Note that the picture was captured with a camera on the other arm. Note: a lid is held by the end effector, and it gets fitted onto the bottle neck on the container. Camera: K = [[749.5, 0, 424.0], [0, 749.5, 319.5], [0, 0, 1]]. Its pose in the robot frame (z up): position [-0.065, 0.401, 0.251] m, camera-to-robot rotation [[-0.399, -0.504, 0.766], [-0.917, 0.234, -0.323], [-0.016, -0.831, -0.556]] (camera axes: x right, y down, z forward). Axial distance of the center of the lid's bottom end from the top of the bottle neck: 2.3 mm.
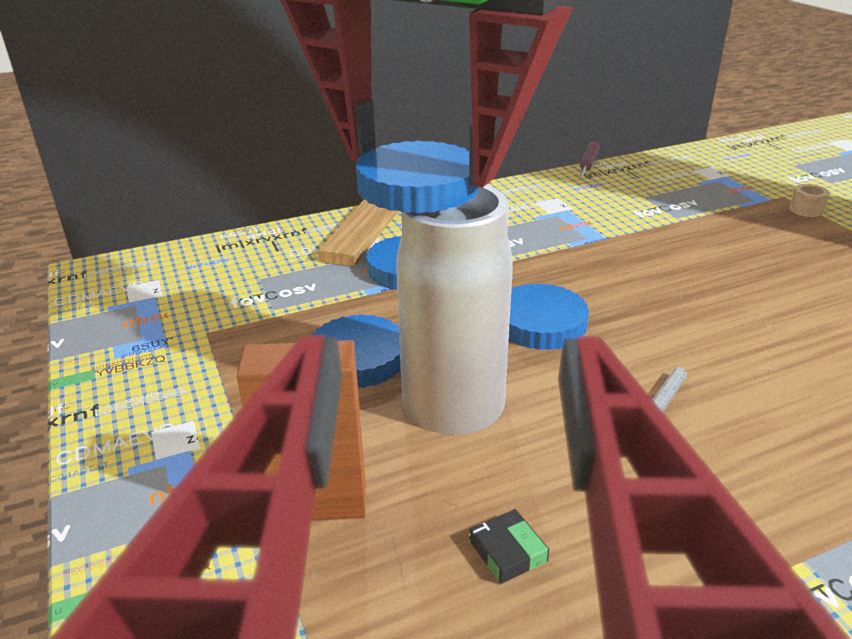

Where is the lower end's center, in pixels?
[418, 187]
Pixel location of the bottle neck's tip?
[454, 201]
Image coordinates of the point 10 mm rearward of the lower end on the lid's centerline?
[417, 165]
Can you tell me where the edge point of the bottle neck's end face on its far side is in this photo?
[453, 180]
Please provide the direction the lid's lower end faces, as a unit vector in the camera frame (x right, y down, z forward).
[0.01, 0.84, 0.55]
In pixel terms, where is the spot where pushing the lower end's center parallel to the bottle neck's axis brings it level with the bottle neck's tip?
[418, 191]
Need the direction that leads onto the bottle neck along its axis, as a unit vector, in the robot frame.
[0.00, 0.00, -1.00]
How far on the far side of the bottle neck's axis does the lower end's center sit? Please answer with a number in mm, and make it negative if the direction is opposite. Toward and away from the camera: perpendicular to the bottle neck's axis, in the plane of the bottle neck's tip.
10.1
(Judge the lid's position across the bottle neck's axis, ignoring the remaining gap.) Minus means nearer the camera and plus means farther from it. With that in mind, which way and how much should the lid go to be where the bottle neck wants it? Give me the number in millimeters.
-10.1 mm
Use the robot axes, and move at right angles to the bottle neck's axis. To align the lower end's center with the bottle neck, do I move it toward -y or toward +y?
-y
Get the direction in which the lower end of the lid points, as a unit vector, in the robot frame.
[-0.01, 0.01, -1.00]
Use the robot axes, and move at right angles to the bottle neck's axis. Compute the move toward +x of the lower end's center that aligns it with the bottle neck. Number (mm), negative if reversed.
-15.7
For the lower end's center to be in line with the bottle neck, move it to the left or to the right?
right
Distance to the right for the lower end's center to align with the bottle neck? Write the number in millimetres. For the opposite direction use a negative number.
16.0
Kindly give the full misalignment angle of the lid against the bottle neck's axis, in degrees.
1
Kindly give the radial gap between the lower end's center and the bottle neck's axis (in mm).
18.9
